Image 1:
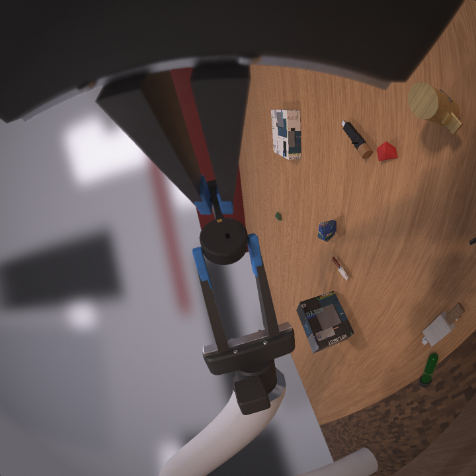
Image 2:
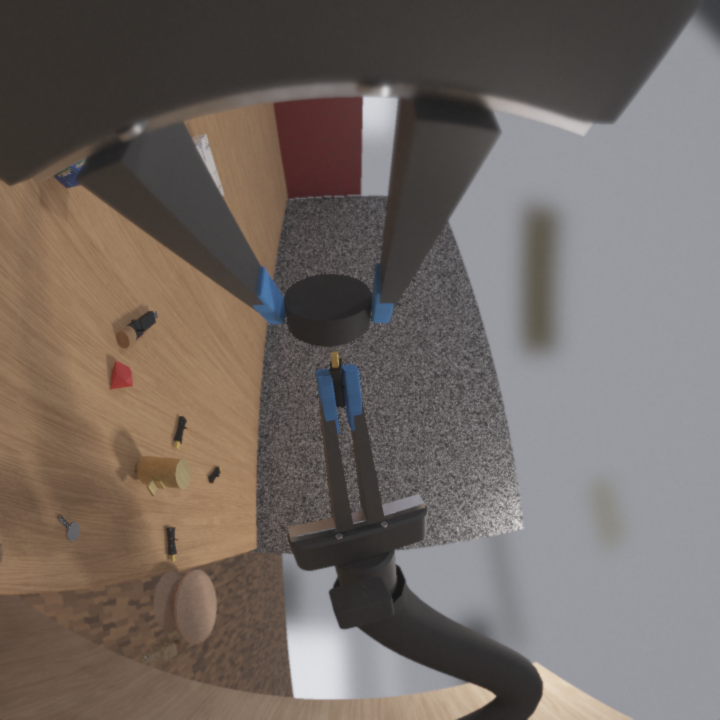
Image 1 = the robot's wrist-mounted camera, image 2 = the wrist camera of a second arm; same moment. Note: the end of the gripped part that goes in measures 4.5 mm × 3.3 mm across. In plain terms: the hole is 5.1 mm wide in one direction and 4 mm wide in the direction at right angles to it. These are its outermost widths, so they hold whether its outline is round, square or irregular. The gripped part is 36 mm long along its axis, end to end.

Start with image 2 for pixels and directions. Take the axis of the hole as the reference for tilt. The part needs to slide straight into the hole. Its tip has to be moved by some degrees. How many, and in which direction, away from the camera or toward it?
5.4 degrees, toward the camera.

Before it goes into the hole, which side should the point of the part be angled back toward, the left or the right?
It should be angled back toward the right.

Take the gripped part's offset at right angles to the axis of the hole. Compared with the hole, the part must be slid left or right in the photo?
Left

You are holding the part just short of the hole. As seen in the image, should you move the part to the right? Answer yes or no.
No
